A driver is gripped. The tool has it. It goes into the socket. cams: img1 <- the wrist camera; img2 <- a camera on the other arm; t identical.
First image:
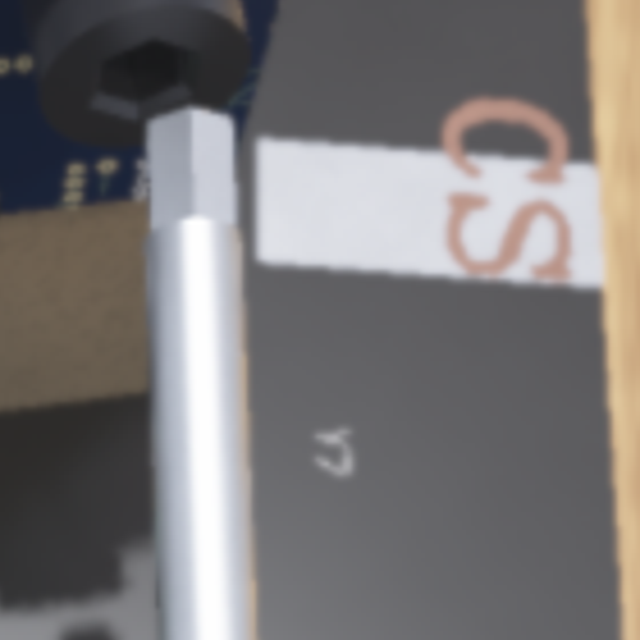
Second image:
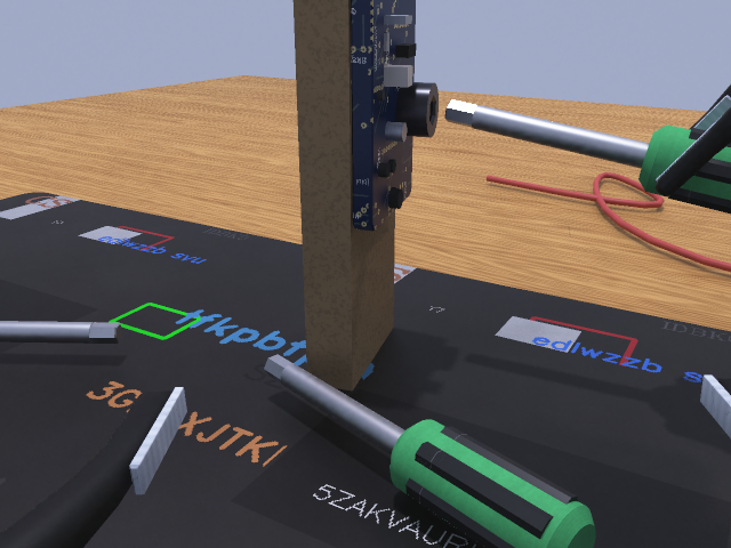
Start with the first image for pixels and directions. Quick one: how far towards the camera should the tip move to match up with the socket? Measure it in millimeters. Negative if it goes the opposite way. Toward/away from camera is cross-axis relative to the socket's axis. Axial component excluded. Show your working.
The first image: tip at (188, 127), socket at (145, 80)
The second image: tip at (448, 110), socket at (432, 110)
Let g be the gap along the axis, d the offset away from the first image's camera, and s the offset to the right in the first image
s ≈ 2.7 mm
In the first image it looks 4.5 mm out along the axis: 0.81 g + 0.58 d - 0.01 s = 4.5
In the second image it looks -0.3 mm across the axis (down is positive): 0.91 d - 0.42 s = -0.3
Solving: g = 4.9 mm, d = 0.9 mm
=> 0.9

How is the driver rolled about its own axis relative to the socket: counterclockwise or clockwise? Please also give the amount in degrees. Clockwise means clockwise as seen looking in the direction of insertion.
7° counterclockwise

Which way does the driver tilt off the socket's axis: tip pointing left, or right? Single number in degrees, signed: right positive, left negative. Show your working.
Tip at (188, 127)
30 mm back along its center line: (201, 471)
If it were straight, that would be at (262, 448)
The difference has a component of 65.6 px left
At about 12.49 px/mm, that's 65.6 / 12.49 = 5.3 mm
Its rear end leans asin(5.3 / 30) = 10° that way, so its tip points right
=> 10

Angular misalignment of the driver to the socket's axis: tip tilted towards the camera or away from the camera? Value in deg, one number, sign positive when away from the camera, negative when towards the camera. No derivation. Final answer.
-6
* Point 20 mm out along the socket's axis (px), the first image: (191, 287)
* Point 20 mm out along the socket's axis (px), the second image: (491, 113)
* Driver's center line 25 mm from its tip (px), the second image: (518, 126)
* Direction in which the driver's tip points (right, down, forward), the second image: [-0.89, -0.30, 0.35]
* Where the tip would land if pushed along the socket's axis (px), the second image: (434, 109)
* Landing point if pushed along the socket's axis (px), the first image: (177, 78)

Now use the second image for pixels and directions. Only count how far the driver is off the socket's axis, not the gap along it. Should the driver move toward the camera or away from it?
toward

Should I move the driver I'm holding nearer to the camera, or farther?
I should move it nearer.
